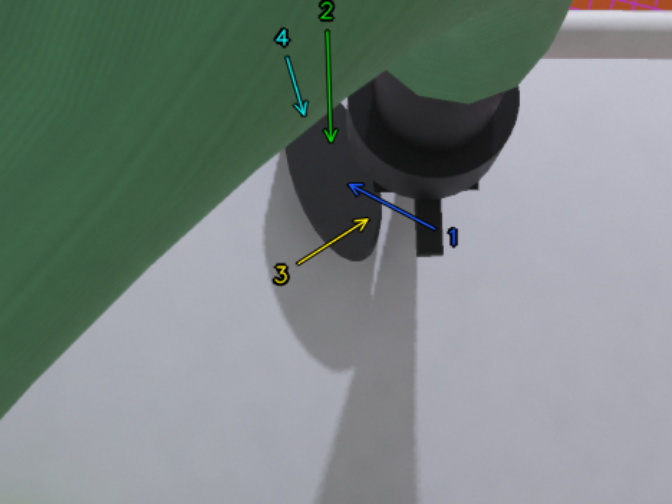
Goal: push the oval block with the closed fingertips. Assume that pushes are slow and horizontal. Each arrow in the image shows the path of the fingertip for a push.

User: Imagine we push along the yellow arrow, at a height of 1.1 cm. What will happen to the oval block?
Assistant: It slides, and turns counterclockwise by about 35° (seen from above).
